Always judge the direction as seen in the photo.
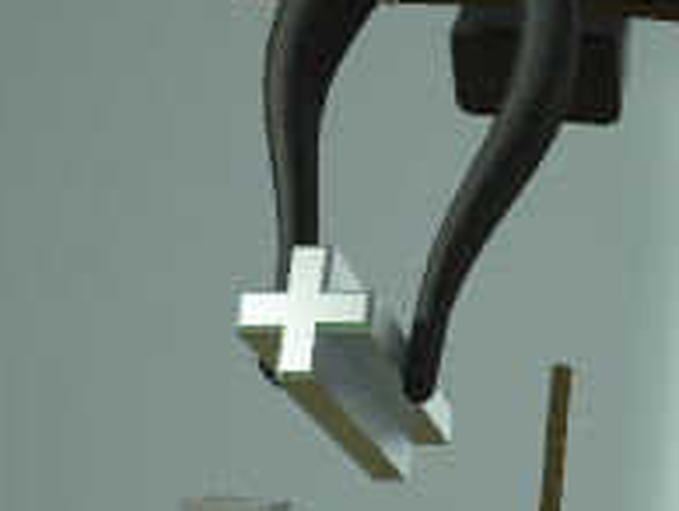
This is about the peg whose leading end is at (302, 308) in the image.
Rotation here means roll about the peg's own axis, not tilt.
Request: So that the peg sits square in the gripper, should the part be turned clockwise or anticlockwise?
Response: Clockwise

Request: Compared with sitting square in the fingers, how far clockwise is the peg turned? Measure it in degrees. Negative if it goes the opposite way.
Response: -5.7
